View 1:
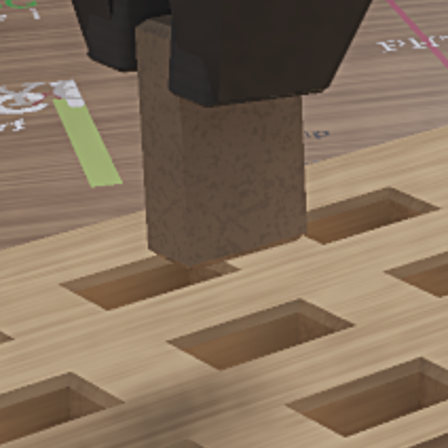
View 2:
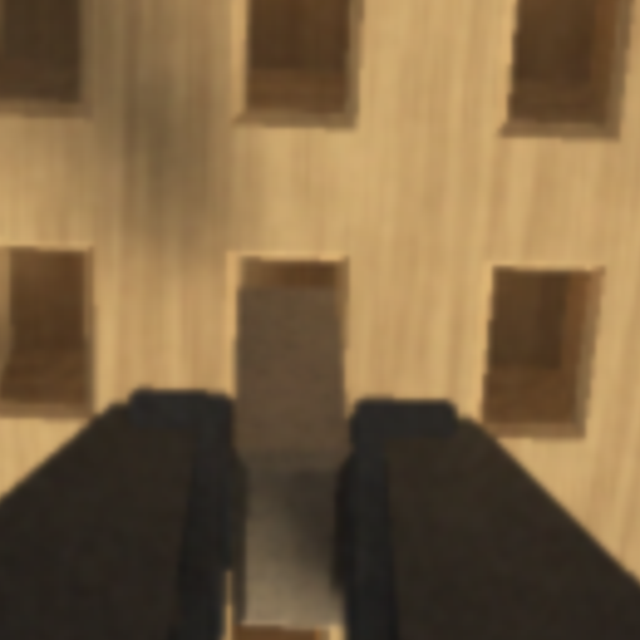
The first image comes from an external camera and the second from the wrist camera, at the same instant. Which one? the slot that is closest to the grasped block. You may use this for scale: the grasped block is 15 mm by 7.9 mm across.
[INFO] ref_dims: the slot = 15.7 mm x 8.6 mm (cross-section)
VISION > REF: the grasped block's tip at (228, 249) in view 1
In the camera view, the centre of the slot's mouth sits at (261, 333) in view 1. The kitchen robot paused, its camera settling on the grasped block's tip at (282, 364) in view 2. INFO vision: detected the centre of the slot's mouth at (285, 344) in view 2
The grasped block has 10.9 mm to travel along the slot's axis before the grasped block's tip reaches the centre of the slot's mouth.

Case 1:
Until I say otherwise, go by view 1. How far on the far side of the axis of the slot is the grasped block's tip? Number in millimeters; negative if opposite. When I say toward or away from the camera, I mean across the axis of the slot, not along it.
-2.1

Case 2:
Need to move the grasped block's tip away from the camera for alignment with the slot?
yes

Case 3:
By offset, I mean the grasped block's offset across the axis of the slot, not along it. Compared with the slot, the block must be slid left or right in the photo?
Right

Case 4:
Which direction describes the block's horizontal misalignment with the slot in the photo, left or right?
Left

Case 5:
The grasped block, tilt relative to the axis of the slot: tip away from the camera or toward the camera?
toward

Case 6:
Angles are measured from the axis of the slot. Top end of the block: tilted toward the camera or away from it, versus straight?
Away
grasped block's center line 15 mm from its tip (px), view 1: (222, 115)
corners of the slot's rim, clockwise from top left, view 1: (178, 341), (298, 303), (343, 325), (223, 365)
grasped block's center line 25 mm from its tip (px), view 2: (289, 539)
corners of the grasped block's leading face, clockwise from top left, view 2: (248, 292), (322, 294), (315, 433), (244, 431)
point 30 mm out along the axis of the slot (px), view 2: (275, 533)
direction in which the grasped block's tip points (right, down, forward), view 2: [-0.05, -0.38, 0.92]
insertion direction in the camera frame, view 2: [-0.01, -0.37, 0.93]
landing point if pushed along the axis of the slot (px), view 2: (285, 305)
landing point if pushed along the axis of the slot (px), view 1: (232, 343)
